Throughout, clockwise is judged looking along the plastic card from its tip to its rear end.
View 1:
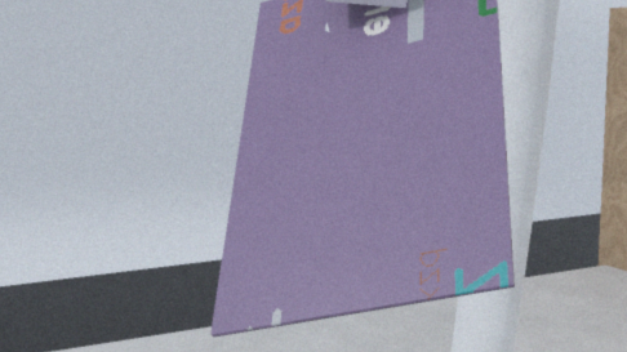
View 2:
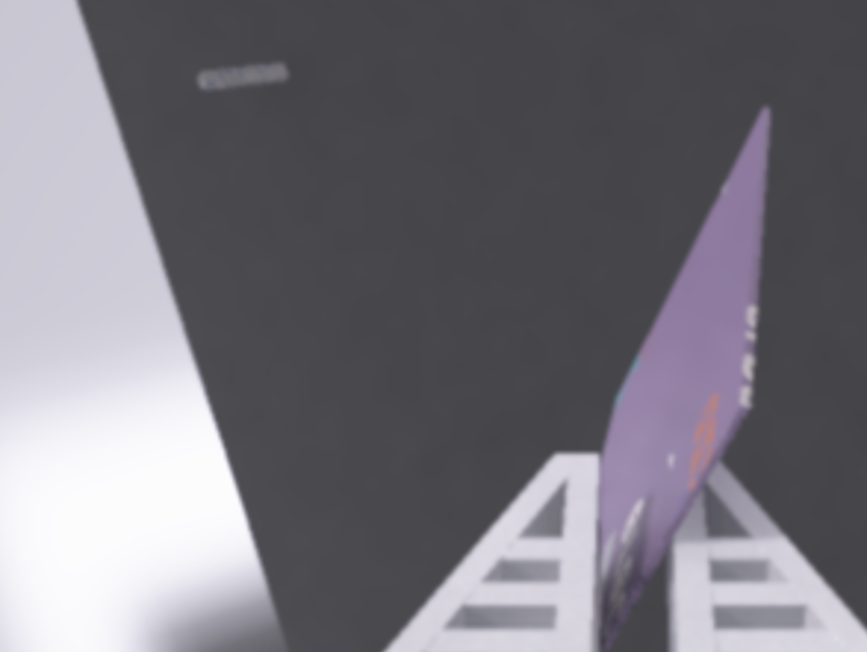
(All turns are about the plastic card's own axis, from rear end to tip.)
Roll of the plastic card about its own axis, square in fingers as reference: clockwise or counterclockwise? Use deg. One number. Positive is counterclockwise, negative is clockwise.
24
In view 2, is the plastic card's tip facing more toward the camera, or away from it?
Away
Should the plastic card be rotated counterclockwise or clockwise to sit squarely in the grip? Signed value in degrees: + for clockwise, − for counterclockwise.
24
